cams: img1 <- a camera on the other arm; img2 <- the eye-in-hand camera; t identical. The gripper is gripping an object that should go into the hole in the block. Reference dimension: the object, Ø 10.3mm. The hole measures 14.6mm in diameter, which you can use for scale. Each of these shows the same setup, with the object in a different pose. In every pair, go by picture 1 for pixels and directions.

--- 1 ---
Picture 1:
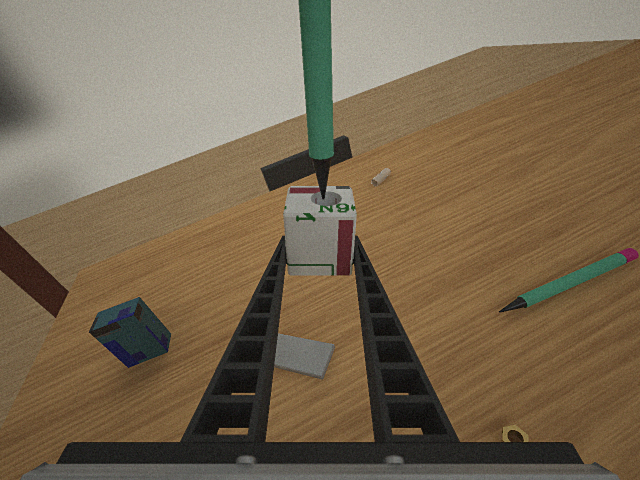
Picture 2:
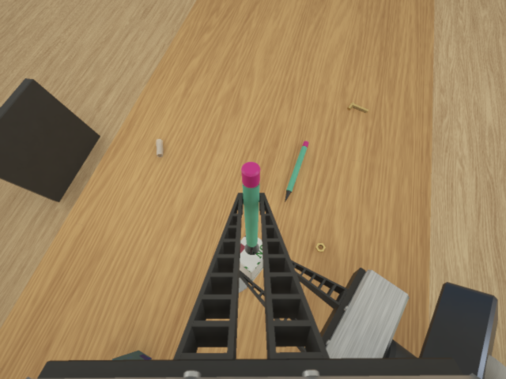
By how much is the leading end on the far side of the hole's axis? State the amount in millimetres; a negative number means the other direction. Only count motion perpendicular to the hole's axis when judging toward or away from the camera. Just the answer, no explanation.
-1.0
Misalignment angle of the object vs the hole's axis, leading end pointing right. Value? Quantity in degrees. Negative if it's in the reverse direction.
3
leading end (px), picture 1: [323, 198]
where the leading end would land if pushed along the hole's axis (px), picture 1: [323, 199]

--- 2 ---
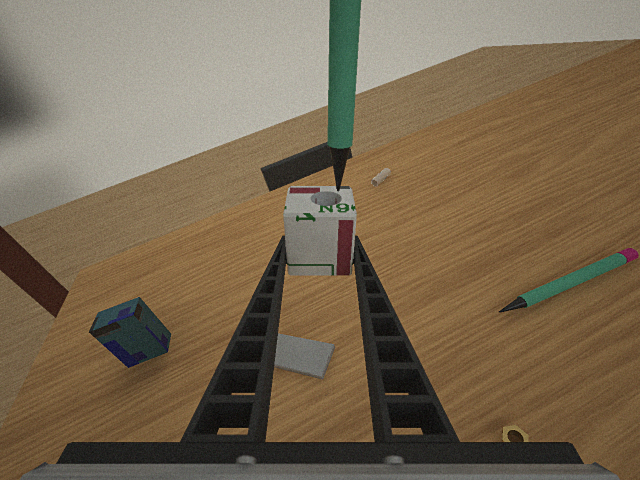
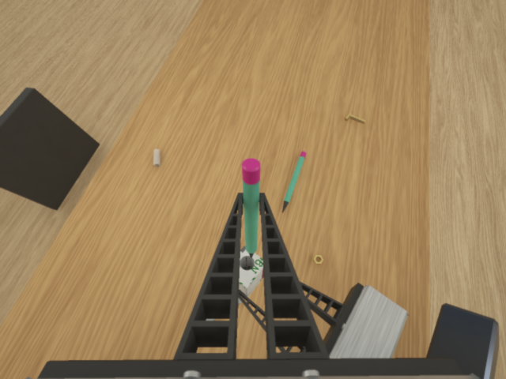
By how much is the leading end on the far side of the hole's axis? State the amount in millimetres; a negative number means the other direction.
-0.6
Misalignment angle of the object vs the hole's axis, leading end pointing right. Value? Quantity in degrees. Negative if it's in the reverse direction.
0
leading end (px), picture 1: [338, 190]
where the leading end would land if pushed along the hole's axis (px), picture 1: [337, 199]

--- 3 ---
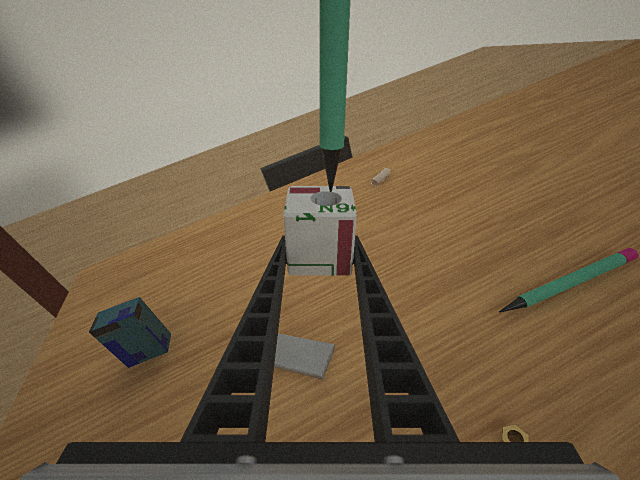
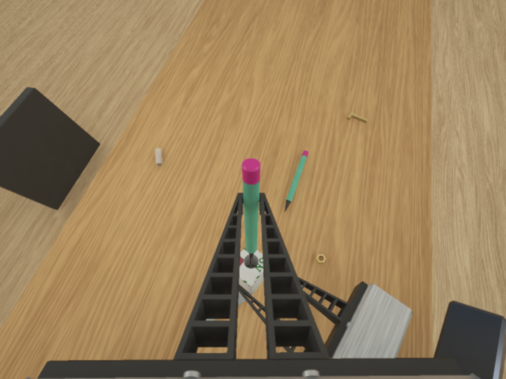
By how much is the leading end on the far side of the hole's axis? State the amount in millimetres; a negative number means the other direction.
1.5
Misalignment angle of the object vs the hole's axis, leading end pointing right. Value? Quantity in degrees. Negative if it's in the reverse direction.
0
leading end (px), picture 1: [330, 191]
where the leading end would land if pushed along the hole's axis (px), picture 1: [330, 196]
